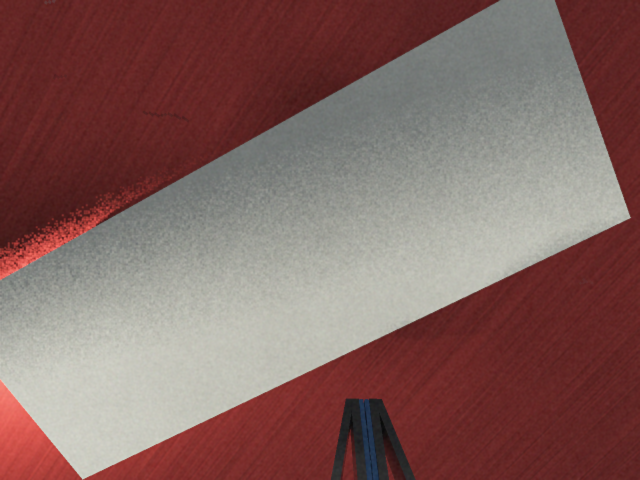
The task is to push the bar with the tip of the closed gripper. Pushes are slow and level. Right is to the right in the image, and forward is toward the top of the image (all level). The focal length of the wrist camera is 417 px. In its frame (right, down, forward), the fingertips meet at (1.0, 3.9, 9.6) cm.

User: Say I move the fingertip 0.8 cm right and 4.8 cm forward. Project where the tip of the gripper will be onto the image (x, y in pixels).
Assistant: (410, 202)

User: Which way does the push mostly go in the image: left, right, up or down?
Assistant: up

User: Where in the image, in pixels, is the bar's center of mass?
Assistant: (285, 243)

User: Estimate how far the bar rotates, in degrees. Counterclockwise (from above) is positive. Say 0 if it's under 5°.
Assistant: 20
